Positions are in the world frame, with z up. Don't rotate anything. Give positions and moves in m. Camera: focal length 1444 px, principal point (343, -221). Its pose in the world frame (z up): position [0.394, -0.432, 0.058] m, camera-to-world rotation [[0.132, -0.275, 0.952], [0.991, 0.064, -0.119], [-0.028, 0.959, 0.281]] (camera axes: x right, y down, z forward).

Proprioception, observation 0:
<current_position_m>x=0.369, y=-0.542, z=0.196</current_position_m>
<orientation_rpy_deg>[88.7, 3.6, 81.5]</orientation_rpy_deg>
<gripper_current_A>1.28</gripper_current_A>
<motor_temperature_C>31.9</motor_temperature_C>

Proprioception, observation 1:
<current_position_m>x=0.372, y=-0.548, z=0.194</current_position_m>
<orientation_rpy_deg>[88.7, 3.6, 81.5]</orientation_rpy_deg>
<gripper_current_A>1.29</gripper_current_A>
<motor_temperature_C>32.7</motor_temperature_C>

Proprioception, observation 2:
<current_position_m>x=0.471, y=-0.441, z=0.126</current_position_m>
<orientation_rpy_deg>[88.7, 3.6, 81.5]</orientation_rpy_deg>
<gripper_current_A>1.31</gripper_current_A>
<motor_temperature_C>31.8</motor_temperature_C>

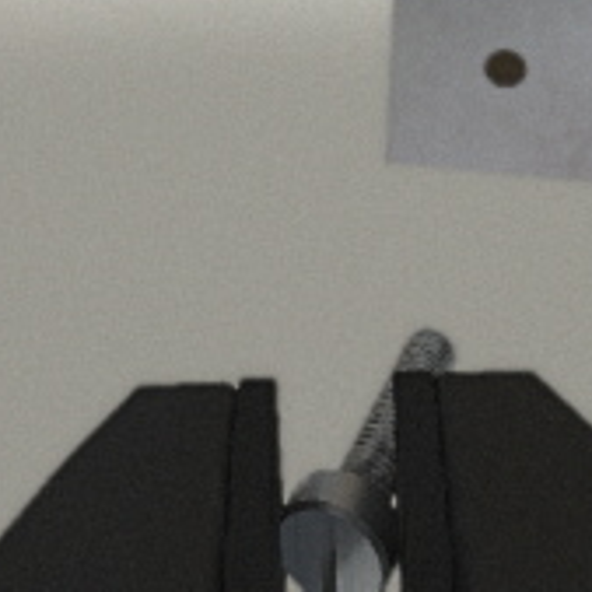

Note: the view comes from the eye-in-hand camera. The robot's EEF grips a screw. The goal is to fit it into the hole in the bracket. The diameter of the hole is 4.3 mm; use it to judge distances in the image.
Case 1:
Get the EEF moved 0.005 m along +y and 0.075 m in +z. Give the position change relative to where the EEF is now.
x=0.000, y=0.005, z=0.075

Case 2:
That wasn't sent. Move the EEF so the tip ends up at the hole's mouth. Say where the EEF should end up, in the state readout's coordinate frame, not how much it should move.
x=0.513, y=-0.437, z=0.125
